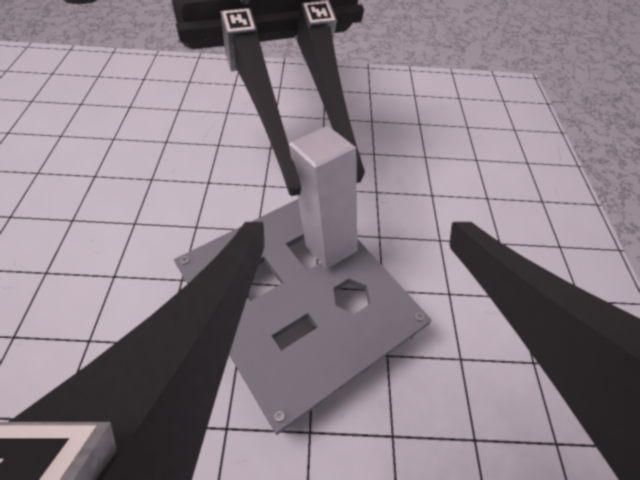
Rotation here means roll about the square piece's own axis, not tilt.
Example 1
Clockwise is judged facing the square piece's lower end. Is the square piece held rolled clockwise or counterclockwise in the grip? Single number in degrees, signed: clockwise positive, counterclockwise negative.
16
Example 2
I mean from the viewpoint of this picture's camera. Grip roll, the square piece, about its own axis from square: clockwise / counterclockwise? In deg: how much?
Counterclockwise, 16 degrees
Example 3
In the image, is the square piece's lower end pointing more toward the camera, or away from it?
Away
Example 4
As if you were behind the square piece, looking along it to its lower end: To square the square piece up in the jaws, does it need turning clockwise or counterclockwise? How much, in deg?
Clockwise, 16 degrees
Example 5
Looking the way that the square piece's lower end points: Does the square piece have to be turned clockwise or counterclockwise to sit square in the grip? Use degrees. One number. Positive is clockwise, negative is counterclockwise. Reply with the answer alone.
16
